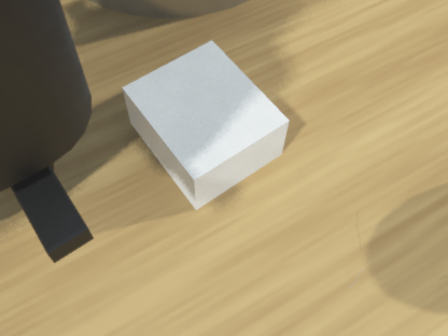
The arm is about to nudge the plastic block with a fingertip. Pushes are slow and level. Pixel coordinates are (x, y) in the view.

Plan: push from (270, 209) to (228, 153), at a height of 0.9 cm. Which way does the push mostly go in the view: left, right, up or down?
up

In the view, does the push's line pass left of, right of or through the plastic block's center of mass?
Through it

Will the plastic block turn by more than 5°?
No.
